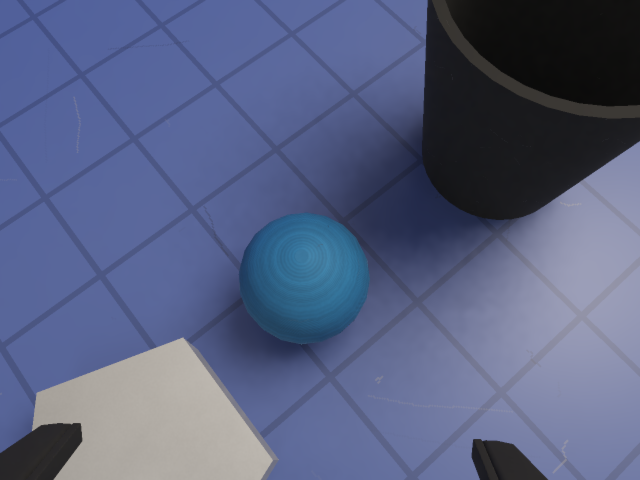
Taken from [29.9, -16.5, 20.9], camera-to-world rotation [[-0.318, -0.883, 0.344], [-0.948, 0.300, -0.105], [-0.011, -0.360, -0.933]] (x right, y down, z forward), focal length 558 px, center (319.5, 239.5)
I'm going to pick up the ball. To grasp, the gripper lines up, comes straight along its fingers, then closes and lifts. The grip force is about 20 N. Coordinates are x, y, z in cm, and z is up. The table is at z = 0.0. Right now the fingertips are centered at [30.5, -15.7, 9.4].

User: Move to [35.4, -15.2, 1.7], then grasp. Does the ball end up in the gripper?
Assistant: No.

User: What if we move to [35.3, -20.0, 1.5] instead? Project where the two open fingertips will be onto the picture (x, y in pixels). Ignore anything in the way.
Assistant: [264, 269] and [472, 276]

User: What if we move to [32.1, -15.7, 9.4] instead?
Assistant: [69, 353] and [439, 367]
